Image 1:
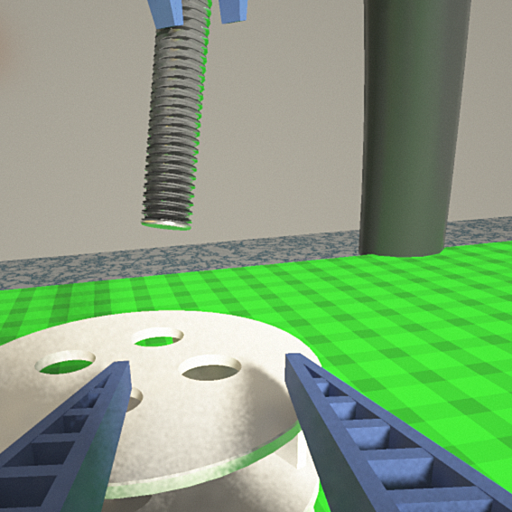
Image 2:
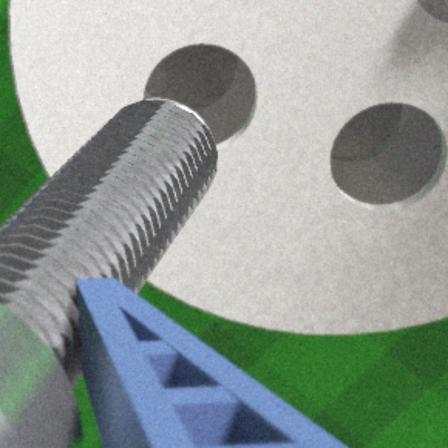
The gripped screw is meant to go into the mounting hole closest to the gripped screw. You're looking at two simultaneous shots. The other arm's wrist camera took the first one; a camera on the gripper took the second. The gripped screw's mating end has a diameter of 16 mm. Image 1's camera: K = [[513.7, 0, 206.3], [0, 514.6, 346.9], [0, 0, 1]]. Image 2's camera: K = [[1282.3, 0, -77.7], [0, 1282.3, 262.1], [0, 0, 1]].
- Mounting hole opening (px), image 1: (157, 336)
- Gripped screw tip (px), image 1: (165, 227)
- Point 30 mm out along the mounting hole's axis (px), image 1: (148, 241)
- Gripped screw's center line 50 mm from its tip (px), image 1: (181, 51)
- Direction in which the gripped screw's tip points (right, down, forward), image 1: [-0.10, 0.99, 0.13]
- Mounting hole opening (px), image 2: (200, 99)
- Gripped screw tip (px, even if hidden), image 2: (159, 154)
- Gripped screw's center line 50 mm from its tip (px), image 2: (29, 309)
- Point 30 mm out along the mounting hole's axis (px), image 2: (216, 151)
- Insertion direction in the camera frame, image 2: [0.13, -0.35, 0.93]
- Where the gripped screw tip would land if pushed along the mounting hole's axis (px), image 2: (149, 96)
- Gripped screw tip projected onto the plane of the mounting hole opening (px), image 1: (174, 329)
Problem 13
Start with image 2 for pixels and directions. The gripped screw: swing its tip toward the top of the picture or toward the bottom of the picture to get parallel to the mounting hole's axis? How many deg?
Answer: Down, 3 degrees
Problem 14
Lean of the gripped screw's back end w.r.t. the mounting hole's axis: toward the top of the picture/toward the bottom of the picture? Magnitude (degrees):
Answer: Down, 3 degrees
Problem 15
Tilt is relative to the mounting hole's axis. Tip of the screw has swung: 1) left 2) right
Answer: 2
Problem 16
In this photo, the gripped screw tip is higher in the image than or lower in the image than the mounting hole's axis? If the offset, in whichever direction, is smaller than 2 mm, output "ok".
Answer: ok
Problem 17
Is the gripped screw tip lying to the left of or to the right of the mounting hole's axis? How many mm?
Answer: Left, 7.6 mm
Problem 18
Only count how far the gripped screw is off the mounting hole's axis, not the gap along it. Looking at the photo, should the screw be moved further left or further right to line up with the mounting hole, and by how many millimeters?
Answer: Further right, 7.6 mm
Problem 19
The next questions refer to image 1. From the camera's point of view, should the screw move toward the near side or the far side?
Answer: Toward the near side.
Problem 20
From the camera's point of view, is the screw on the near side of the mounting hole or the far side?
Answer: The far side.
